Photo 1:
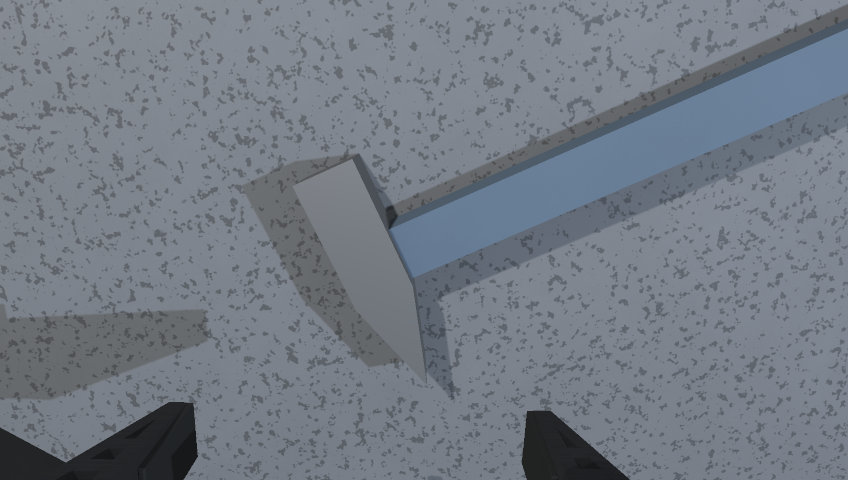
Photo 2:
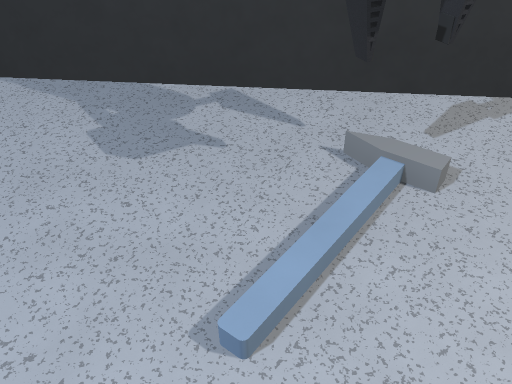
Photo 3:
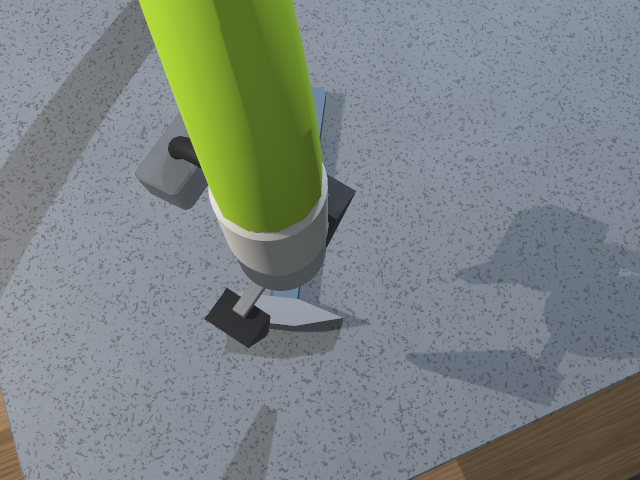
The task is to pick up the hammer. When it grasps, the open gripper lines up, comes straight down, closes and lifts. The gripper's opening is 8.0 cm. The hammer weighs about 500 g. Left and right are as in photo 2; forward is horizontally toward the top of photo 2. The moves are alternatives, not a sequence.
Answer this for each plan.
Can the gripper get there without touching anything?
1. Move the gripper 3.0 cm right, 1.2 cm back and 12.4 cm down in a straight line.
No.
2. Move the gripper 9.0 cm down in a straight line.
Yes.
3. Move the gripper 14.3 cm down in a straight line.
No.
